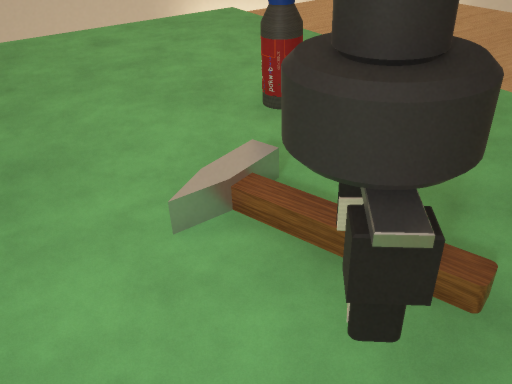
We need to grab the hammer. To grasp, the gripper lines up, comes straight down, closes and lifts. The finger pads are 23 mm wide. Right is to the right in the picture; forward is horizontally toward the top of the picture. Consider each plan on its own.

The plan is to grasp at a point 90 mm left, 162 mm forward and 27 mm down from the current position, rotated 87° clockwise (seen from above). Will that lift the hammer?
No.

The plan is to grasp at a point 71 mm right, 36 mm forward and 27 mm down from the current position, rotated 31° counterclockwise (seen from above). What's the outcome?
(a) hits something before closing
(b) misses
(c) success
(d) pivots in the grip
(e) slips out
e

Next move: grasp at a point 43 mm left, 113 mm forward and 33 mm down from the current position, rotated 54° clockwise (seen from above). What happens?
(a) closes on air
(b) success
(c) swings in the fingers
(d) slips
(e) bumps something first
b

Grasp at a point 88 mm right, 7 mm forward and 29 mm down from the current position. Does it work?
No

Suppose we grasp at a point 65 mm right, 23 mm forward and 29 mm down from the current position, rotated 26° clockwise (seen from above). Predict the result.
It swings in the fingers, since they grip too far from its center of mass.

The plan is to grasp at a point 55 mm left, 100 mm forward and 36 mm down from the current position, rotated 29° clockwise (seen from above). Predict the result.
It's held firmly, and lifts cleanly.

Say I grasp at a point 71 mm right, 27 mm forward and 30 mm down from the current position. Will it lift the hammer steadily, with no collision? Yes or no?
No
